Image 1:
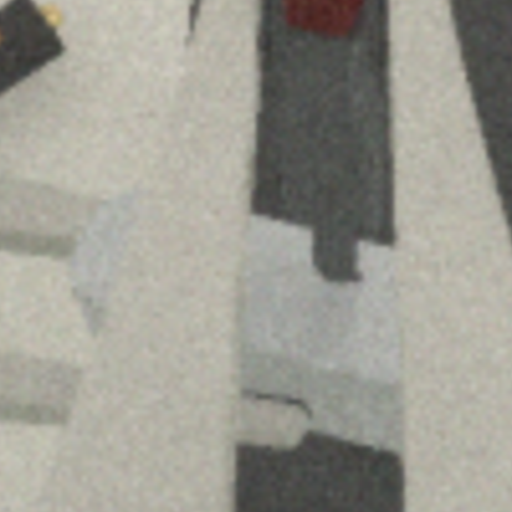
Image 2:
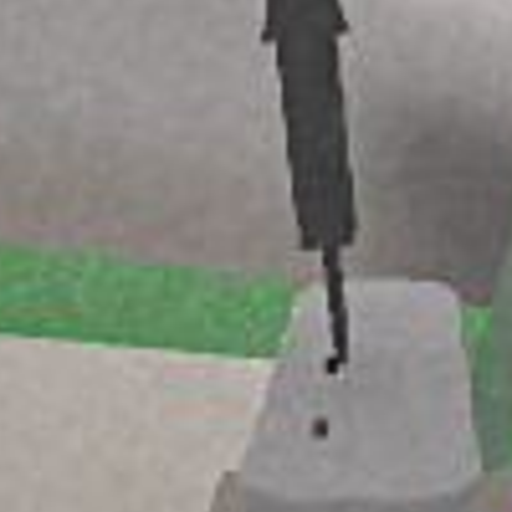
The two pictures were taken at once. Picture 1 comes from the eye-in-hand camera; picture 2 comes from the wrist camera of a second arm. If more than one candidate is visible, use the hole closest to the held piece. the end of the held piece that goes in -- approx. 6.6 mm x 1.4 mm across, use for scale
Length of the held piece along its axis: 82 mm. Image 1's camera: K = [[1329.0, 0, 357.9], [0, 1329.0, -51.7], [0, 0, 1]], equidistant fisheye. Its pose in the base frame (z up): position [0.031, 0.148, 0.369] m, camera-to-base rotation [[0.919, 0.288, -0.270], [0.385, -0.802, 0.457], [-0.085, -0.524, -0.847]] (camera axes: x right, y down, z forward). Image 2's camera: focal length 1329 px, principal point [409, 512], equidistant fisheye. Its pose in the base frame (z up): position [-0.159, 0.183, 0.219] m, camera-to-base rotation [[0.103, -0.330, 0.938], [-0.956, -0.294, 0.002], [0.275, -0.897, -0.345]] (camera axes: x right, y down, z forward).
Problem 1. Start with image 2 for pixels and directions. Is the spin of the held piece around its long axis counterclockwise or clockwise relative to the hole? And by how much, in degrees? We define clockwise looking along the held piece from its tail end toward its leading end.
Can't tell exactly from this view: probably between 24° clockwise and 4° counterclockwise. I'd look again from closer, or from another side.
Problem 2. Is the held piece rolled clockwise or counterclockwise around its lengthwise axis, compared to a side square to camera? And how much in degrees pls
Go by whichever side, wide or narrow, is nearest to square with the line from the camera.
Can't tell exactly from this view: somewhere between 22° clockwise and 21° counterclockwise. A closer look or another angle would help.
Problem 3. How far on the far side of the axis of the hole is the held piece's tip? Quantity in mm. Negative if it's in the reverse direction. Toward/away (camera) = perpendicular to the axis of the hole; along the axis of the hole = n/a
0
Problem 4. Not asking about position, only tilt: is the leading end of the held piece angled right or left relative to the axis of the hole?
right
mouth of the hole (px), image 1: [339, 273]
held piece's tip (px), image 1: [336, 280]
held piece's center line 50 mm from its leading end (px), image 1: [325, 26]
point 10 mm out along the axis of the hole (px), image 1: [336, 235]
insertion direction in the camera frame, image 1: [0.04, 0.74, 0.67]
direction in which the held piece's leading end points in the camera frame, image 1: [0.02, 0.80, 0.60]
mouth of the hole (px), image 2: [331, 363]
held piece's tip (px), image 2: [343, 362]
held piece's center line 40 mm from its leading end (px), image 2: [305, 18]
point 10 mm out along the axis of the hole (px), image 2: [330, 280]
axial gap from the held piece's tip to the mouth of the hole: 0 mm
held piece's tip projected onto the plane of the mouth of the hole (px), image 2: [343, 363]
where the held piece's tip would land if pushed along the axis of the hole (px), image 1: [336, 281]
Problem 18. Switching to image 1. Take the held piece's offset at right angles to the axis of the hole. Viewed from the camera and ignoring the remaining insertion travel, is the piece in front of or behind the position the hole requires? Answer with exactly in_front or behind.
in_front
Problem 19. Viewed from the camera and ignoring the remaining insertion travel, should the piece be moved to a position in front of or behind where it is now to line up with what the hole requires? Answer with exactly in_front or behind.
behind
